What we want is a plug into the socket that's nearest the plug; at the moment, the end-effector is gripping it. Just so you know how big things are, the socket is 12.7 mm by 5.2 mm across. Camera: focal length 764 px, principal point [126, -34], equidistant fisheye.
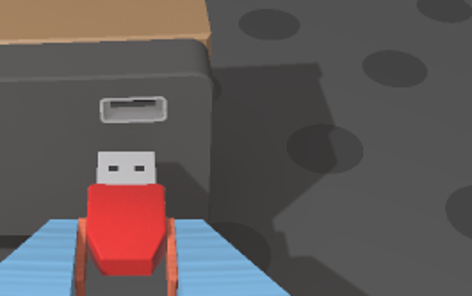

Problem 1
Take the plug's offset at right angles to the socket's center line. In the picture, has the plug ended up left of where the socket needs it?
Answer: Yes

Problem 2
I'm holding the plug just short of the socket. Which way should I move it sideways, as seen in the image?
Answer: Right.

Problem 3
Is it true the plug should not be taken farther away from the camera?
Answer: Yes

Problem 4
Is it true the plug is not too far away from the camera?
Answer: No

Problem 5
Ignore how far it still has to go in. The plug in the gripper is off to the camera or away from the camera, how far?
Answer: Away from the camera, 9.5 mm.
